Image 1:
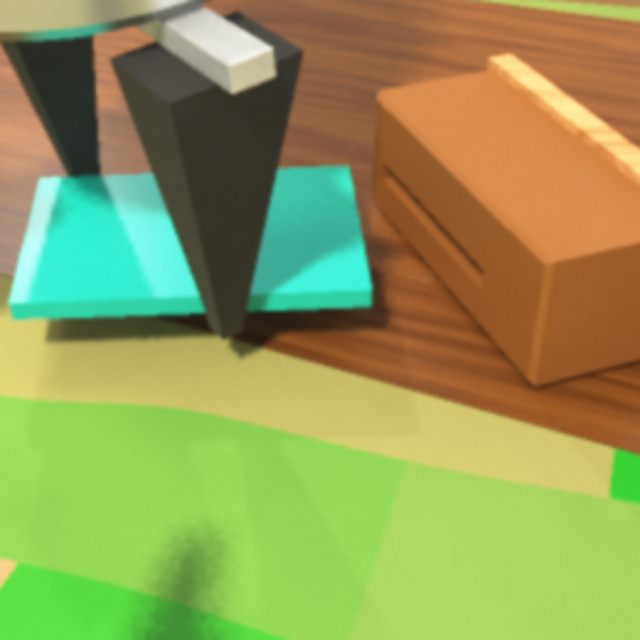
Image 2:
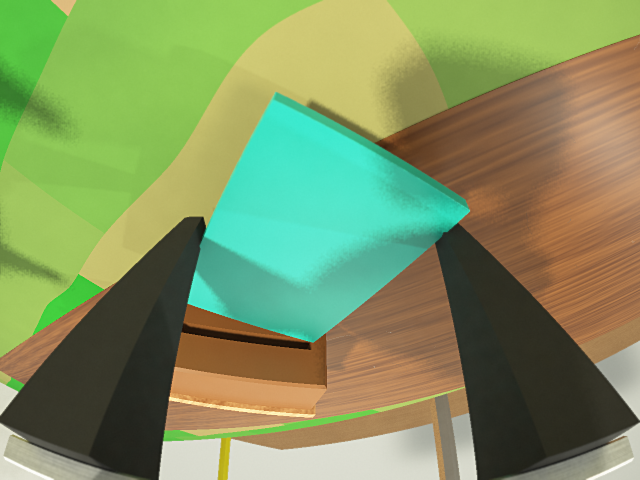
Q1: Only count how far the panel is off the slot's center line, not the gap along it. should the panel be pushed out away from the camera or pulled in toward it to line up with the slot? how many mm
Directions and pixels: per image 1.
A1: pushed out away from the camera, 0.7 mm
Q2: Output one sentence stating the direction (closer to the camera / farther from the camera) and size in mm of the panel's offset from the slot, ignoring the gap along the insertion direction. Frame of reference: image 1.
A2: The panel is 0.7 mm closer to the camera.
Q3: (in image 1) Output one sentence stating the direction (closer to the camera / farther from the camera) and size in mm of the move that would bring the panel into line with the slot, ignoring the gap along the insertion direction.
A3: Move it 0.7 mm farther from the camera.
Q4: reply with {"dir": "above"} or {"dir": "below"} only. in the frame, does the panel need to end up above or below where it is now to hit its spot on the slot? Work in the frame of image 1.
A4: {"dir": "below"}
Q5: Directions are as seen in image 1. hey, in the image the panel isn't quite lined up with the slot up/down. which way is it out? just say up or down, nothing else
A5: up
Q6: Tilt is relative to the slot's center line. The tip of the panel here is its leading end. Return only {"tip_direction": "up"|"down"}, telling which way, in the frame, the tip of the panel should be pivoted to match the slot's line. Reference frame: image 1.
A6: {"tip_direction": "up"}
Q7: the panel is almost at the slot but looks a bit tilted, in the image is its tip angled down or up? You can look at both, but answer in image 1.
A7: its tip is angled down.
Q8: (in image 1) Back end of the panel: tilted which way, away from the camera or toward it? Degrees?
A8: Away from the camera, 14°
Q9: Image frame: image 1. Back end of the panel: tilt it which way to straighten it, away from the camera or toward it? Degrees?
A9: Toward the camera, 14°
